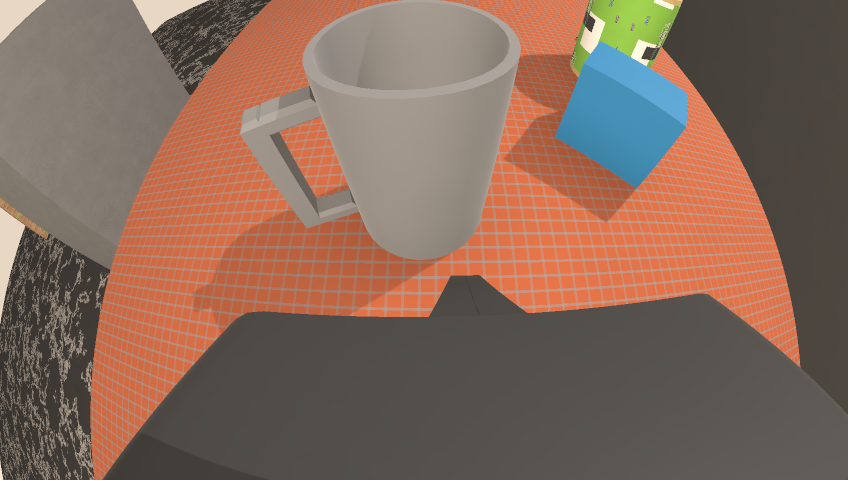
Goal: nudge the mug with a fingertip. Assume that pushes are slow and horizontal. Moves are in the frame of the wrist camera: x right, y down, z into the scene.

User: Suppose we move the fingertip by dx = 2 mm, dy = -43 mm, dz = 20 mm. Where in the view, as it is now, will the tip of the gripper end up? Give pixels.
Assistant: (463, 186)

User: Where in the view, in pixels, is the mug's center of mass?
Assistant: (403, 153)

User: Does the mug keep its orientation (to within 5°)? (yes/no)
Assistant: no
